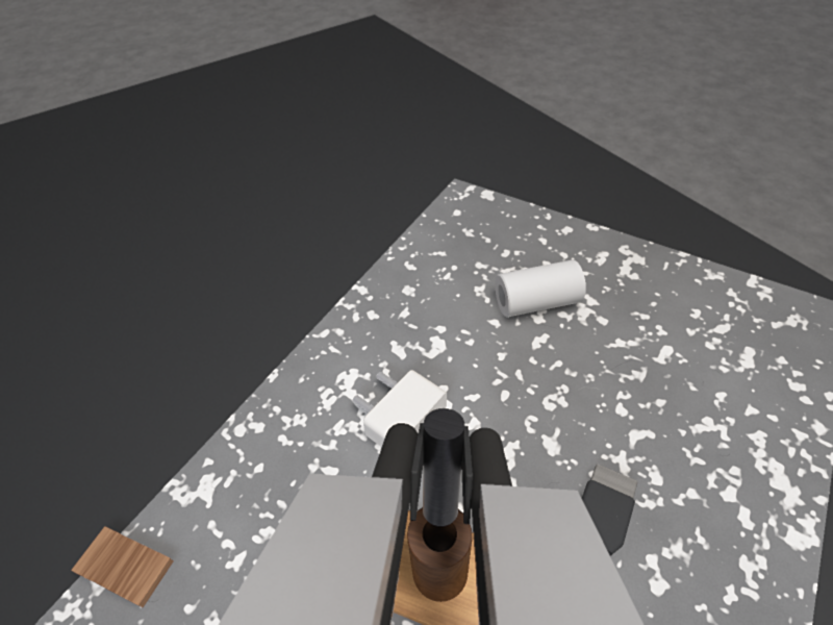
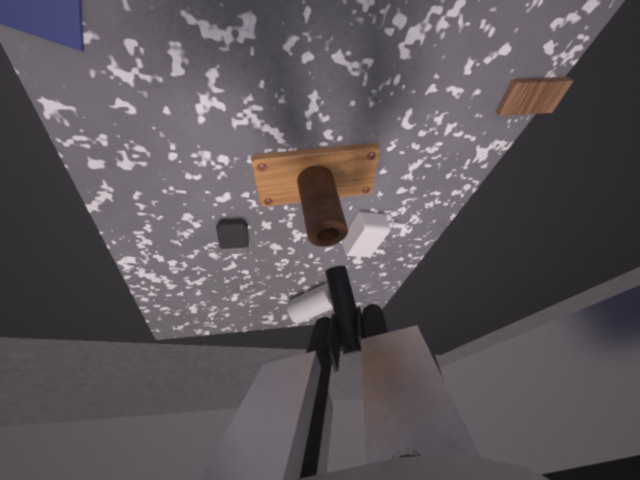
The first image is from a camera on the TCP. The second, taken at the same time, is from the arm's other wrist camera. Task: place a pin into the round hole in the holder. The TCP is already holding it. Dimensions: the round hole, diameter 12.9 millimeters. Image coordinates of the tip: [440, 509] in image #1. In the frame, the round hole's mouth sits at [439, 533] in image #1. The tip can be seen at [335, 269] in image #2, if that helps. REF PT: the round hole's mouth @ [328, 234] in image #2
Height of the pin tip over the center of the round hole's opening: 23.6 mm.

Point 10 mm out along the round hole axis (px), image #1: [439, 523]
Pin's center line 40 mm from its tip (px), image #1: [443, 430]
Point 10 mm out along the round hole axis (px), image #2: [331, 249]
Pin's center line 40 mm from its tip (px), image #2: [353, 345]
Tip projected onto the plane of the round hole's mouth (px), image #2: [327, 234]
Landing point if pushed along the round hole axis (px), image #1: [440, 534]
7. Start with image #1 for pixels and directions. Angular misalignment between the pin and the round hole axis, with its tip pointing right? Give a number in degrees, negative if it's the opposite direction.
-2
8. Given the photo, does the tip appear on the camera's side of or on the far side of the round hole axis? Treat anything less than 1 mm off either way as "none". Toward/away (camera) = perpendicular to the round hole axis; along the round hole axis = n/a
none
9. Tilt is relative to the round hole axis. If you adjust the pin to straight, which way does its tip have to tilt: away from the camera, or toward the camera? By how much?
Away from the camera, 12 degrees
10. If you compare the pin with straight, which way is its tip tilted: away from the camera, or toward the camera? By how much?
Toward the camera, 12 degrees
